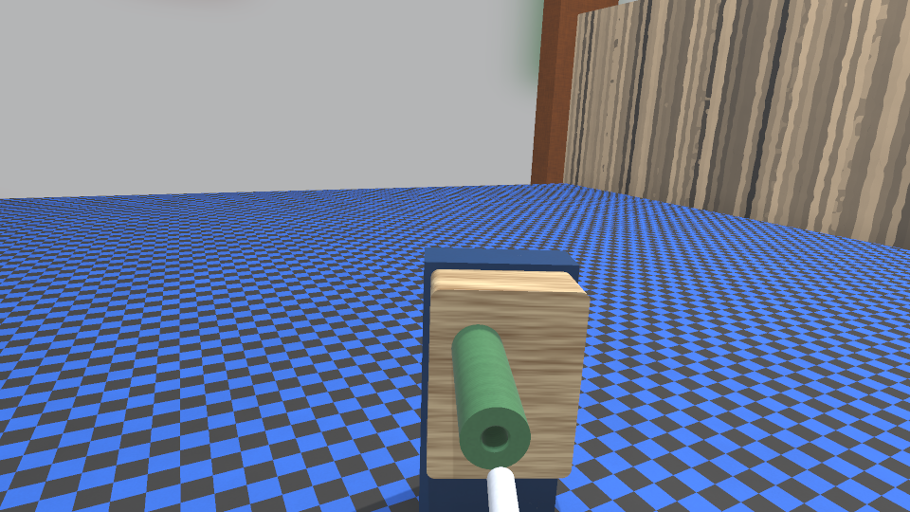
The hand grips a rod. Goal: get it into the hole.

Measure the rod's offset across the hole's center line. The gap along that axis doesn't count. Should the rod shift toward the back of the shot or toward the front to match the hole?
Toward the back
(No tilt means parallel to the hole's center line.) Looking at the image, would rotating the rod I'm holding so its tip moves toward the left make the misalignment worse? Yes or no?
No
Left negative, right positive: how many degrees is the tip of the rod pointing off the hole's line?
3°
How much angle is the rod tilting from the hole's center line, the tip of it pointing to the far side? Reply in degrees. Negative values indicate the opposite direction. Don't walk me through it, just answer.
1
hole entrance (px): [495, 439]
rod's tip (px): [500, 478]
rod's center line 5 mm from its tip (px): [502, 499]
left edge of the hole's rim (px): [482, 441]
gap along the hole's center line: 12.6 mm
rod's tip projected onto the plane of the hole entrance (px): [492, 436]
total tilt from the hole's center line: 3°
